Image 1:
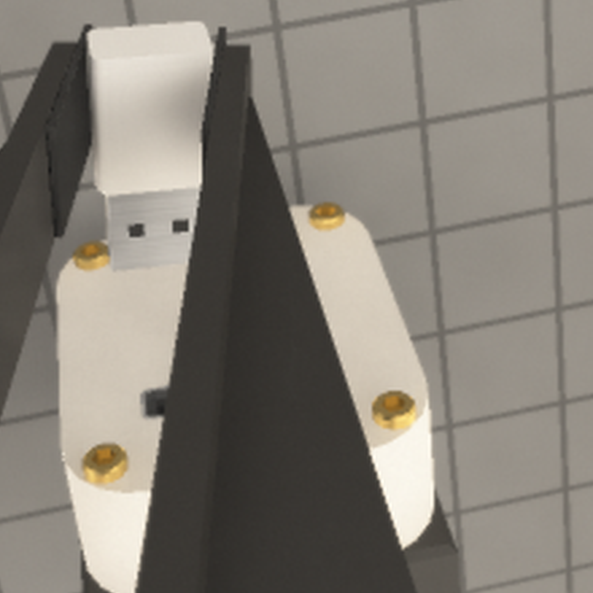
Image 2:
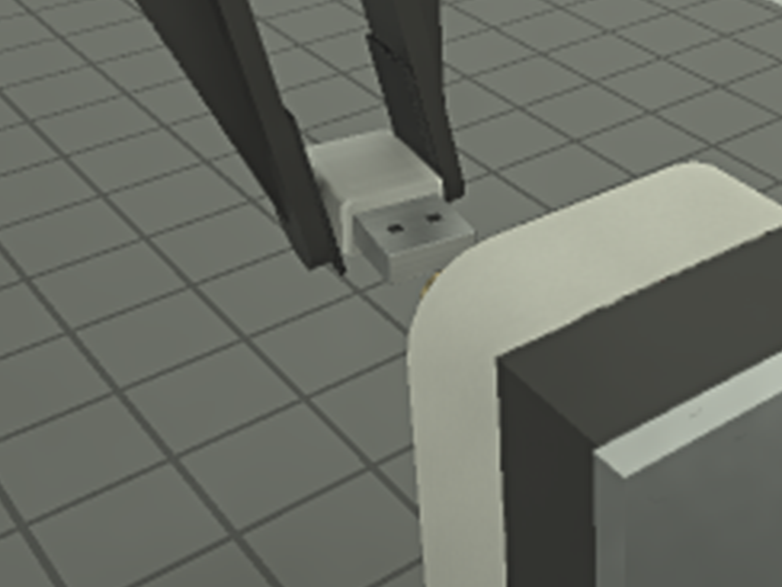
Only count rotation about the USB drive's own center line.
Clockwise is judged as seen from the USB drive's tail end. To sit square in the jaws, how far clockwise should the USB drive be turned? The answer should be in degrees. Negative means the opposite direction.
12.9
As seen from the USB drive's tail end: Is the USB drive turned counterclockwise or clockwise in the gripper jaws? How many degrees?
12.9 degrees counterclockwise
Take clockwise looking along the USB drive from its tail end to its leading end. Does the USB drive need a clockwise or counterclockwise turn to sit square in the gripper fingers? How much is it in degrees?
12.9 degrees clockwise
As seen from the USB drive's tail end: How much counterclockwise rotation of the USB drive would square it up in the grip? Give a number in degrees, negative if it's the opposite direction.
-12.9
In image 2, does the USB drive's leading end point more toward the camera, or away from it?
toward
